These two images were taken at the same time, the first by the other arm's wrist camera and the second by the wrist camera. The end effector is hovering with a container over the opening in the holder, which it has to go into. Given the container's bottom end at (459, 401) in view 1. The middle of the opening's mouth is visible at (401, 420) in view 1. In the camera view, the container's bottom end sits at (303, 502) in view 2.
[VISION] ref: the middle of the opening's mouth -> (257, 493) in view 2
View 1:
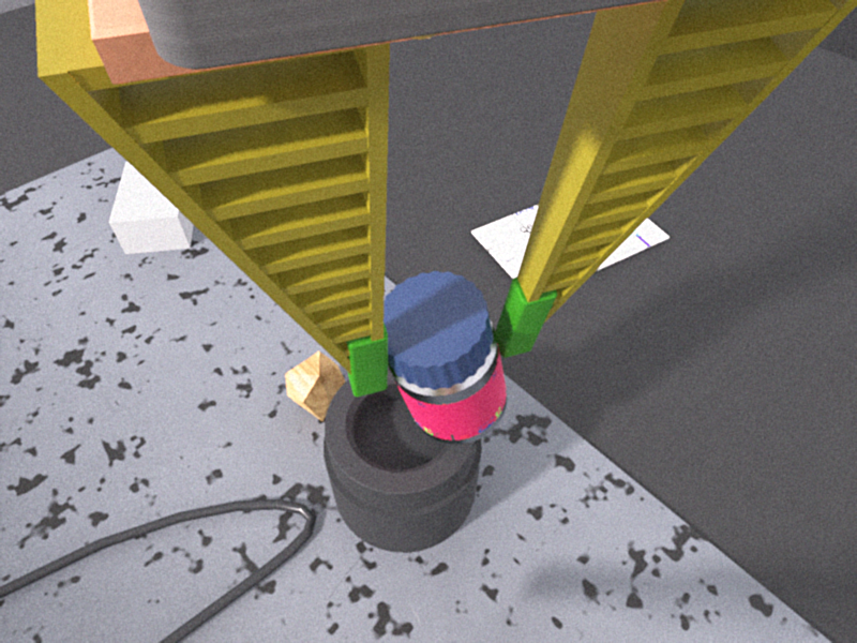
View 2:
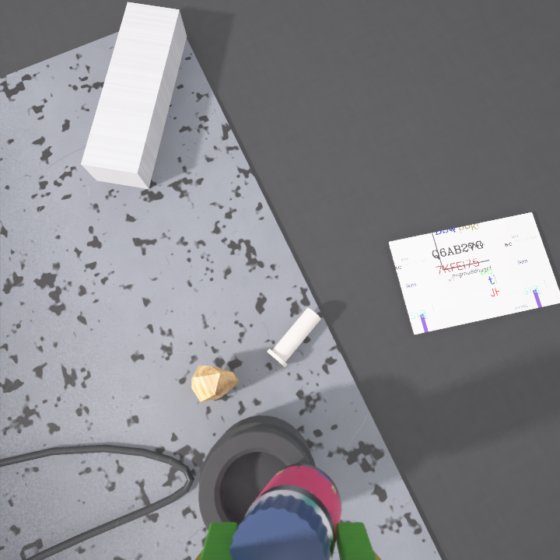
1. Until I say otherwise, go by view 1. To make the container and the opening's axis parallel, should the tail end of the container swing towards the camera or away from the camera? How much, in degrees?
7 degrees away
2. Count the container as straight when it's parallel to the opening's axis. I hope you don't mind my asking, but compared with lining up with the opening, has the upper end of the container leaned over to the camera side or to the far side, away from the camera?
Camera side
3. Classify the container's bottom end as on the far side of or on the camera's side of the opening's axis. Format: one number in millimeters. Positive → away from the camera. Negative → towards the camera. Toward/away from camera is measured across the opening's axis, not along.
4.1
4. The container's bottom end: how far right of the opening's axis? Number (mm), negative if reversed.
18.5
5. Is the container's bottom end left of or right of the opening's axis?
right
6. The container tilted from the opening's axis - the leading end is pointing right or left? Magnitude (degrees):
11 degrees right
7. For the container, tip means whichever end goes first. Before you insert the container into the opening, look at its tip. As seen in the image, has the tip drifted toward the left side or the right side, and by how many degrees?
The right side, 11 degrees
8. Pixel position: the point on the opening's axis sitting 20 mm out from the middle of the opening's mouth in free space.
(399, 386)
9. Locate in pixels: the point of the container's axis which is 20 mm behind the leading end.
(449, 371)
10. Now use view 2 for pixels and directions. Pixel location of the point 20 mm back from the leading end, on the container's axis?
(294, 521)
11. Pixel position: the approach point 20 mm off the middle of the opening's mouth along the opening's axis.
(254, 508)
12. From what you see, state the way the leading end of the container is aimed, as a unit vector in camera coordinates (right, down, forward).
[0.21, 0.15, 0.97]
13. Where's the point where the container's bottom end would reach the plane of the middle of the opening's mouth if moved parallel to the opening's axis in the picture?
(303, 498)
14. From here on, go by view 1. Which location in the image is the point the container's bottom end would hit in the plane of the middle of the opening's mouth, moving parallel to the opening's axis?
(458, 410)
